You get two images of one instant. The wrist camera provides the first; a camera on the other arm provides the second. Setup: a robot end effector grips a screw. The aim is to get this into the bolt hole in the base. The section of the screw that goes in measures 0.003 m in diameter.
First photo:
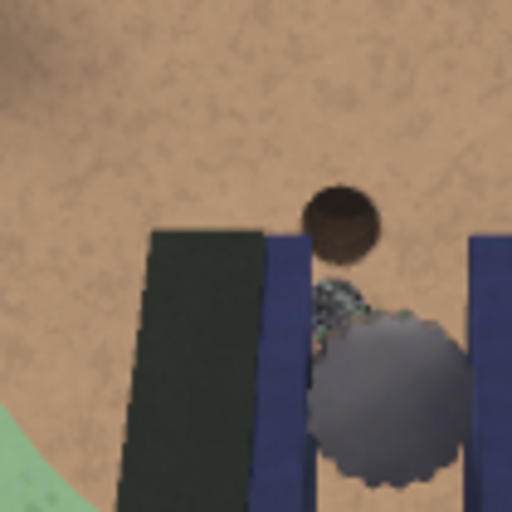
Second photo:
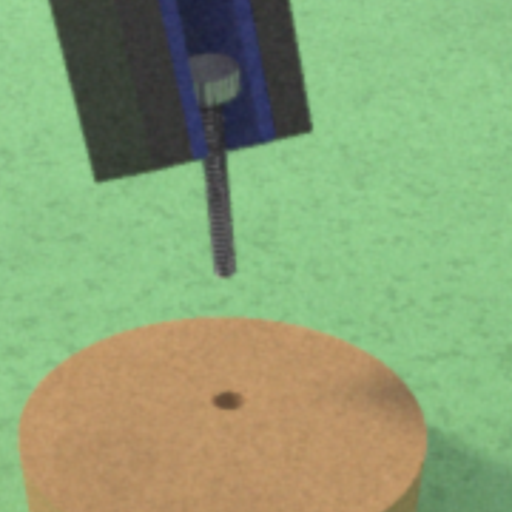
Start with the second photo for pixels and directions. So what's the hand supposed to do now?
Tilt the screw's back end 5° right and 5° away from the camera, pivoting on its tip. Shift the screw 1 mm toward the camera. Then push it straight in.
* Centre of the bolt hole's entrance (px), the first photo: (339, 225)
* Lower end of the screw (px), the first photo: (332, 305)
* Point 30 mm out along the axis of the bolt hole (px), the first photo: (327, 335)
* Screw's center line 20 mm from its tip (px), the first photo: (378, 380)
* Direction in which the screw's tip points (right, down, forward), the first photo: [-0.12, -0.20, 0.97]
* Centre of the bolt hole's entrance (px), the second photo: (229, 399)
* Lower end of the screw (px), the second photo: (225, 272)
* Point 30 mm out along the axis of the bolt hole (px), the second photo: (229, 182)
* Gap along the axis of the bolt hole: 18 mm
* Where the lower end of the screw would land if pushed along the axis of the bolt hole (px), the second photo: (225, 396)
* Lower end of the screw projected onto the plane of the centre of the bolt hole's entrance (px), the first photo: (339, 242)
